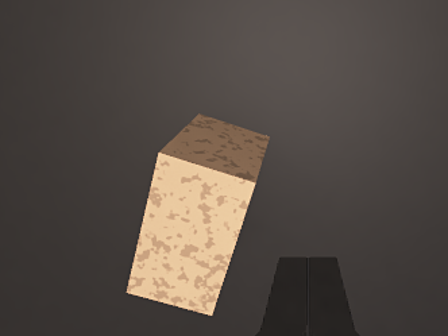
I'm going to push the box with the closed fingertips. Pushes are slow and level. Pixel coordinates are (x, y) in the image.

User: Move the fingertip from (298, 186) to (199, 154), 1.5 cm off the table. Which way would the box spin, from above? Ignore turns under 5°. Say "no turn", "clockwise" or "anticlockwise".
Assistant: anticlockwise

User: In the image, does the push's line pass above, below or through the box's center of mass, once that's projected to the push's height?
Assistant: Above it

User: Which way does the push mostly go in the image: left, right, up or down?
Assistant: left
